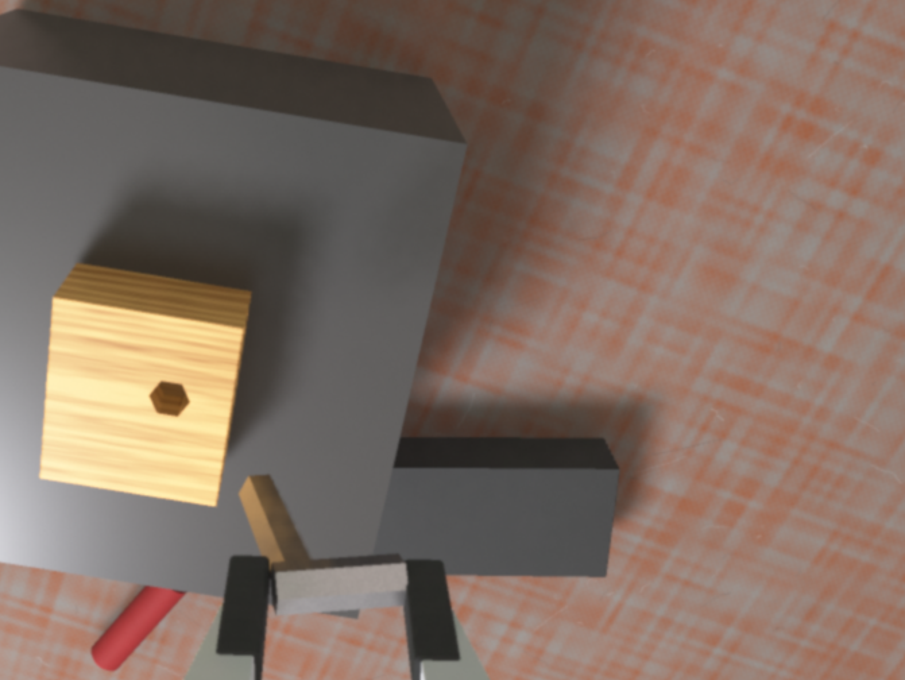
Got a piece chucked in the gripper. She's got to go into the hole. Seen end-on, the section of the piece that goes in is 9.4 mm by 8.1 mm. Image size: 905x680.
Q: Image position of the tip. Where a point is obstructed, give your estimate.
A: (259, 491)
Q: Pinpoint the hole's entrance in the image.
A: (169, 398)
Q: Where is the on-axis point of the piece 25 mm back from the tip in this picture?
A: (276, 531)
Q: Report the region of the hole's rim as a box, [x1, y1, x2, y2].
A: [149, 381, 189, 416]
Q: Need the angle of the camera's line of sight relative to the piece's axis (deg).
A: 20
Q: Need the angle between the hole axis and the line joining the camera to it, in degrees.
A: 26
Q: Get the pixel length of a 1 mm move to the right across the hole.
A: 4.2
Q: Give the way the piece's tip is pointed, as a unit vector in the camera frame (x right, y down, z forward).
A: [-0.14, -0.24, 0.96]
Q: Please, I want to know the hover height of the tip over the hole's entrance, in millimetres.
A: 23.8
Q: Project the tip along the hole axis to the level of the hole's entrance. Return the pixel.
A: (265, 443)
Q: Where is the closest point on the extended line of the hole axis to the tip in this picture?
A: (154, 443)
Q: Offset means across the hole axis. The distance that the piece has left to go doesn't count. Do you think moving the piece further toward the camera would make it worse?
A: No
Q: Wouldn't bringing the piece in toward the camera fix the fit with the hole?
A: Yes
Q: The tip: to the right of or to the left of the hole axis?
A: Right
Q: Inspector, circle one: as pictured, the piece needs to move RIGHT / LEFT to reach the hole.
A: Left
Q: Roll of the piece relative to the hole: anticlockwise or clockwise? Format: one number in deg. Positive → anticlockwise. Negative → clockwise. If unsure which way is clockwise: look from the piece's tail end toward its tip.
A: 9
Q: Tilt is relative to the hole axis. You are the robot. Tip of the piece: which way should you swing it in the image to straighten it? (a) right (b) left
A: a
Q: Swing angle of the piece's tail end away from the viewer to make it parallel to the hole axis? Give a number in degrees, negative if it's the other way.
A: 13
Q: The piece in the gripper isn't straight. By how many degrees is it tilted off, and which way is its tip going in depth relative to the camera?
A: 13°, tip away from the camera
